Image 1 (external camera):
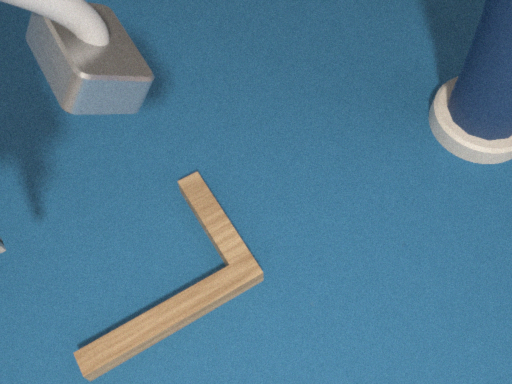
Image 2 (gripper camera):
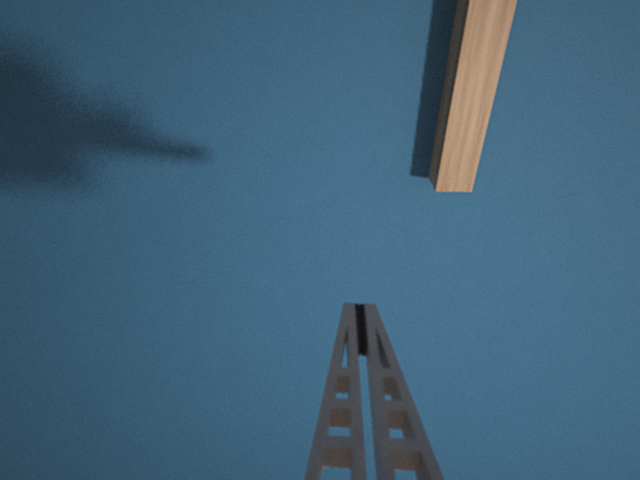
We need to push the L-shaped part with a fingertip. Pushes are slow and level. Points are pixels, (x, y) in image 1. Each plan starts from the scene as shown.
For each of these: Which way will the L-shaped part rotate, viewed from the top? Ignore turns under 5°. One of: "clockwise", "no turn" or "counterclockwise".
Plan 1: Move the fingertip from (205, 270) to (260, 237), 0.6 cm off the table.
no turn
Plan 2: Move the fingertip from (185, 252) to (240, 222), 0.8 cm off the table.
clockwise
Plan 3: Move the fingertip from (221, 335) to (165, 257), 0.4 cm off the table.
clockwise
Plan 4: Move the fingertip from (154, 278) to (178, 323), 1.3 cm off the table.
counterclockwise
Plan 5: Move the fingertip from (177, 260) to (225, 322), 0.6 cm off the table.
no turn
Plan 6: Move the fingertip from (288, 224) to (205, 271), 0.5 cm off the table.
no turn
